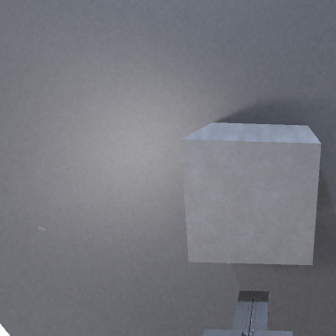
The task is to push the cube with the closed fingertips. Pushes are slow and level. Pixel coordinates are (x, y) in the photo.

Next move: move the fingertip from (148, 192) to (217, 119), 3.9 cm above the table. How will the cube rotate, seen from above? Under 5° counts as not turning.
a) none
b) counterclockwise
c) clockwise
c
